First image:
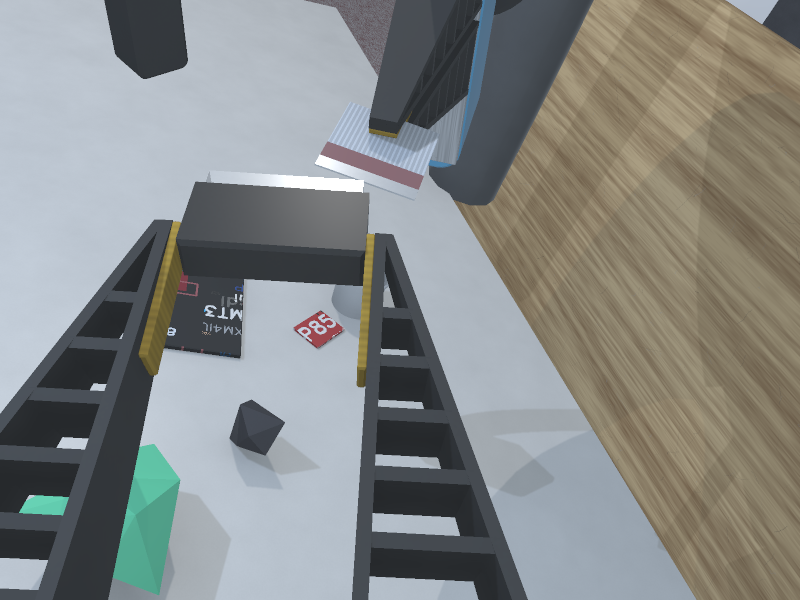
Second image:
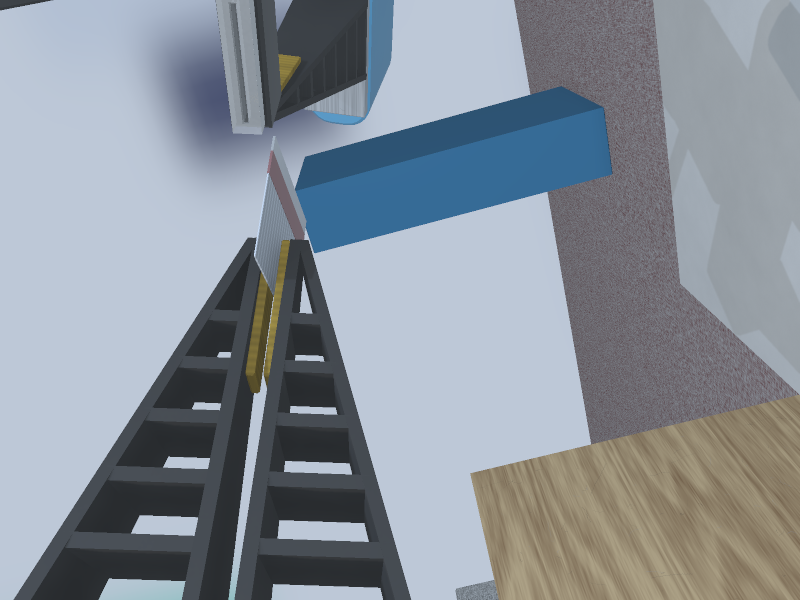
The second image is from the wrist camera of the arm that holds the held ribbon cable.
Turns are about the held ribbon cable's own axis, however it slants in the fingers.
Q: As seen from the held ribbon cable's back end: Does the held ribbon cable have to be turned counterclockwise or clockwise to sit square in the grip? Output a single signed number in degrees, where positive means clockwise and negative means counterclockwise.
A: 9.7

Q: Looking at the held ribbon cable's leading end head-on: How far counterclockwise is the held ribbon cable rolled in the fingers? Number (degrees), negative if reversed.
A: -9.7
